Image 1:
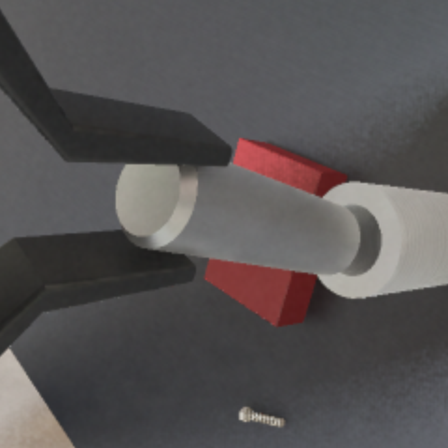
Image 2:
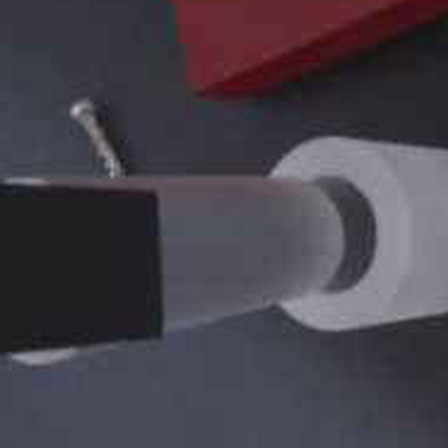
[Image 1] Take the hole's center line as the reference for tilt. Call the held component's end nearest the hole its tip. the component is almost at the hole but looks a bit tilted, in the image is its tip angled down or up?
its tip is angled down.
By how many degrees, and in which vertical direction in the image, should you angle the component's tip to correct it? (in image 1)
8° up
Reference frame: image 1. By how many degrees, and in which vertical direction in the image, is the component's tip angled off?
8° down
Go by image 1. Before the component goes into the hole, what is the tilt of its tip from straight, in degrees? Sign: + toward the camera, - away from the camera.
-8°
